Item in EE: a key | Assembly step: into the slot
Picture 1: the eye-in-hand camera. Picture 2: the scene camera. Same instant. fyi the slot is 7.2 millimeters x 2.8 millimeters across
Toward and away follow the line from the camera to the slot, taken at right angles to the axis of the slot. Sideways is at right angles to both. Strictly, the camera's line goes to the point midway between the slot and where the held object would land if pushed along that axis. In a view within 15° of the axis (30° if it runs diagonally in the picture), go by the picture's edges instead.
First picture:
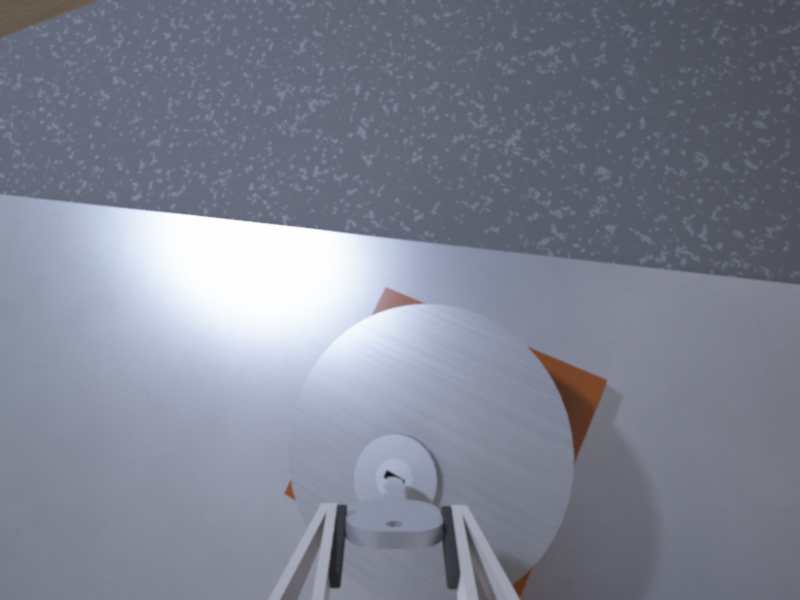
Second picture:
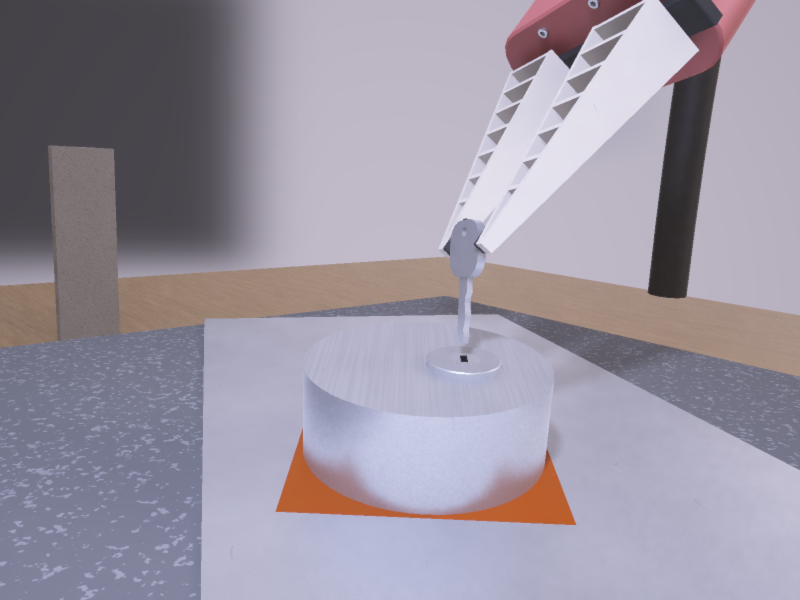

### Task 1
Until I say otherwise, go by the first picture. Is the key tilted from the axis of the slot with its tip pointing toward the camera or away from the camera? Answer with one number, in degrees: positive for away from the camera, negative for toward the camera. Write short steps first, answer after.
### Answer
Tip at (391, 480)
30 mm back along its center line: (393, 511)
If it were straight, that would be at (361, 494)
The difference has a component of 22.0 px toward the camera
At about 3.78 px/mm, that's 22.0 / 3.78 = 5.8 mm
Its tail end leans asin(5.8 / 30) = 11° that way, so its tip points away from the camera
Final answer: 11
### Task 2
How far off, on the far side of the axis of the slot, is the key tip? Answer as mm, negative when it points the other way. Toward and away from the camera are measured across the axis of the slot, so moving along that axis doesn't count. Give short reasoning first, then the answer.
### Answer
The first picture: tip at (391, 480), slot at (394, 478)
The second picture: tip at (464, 343), slot at (463, 358)
Let g be the gap along the axis, d the offset away from the first picture's camera, and s the offset downward in the first picture
s ≈ 0.2 mm
In the first picture it looks 1.1 mm out along the axis: 0.27 g + 0.96 d = 1.1
In the second picture it looks 6.0 mm out along the axis: 0.93 g - 0.2 d + 0.3 s = 6.0
Solving: g = 6.3 mm, d = -0.6 mm
Final answer: -0.6
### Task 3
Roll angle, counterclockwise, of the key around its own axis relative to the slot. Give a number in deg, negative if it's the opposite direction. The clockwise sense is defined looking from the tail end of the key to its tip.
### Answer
24
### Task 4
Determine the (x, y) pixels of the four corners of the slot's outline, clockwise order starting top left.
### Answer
(386, 469), (405, 480), (401, 488), (383, 477)
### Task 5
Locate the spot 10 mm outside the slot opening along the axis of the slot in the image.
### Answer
(386, 482)
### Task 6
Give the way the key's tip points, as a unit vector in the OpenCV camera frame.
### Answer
[-0.04, 0.14, 0.99]
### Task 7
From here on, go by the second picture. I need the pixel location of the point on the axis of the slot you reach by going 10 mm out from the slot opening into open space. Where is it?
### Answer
(465, 335)
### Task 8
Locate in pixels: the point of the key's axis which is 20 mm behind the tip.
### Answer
(465, 292)
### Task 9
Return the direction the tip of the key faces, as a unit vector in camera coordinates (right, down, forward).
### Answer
[-0.04, 1.00, -0.02]
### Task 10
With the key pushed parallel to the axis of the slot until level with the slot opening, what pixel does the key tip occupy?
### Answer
(462, 358)
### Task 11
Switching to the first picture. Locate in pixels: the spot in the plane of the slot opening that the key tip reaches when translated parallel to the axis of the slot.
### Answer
(396, 478)
